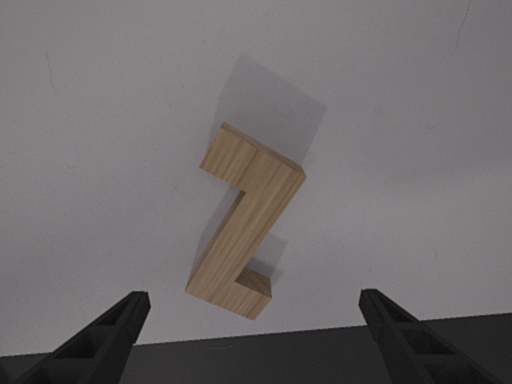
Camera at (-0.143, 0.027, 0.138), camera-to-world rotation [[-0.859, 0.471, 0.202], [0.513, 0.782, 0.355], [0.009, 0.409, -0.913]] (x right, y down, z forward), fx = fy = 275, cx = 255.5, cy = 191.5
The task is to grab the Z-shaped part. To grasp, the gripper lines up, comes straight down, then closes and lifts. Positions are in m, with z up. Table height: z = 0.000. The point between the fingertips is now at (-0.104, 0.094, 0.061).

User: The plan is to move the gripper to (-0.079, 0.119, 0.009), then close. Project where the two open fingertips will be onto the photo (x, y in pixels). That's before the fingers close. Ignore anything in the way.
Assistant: (175, 275) and (306, 274)

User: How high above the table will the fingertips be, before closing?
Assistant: 0.009 m

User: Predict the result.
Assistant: It's held firmly, and lifts cleanly.
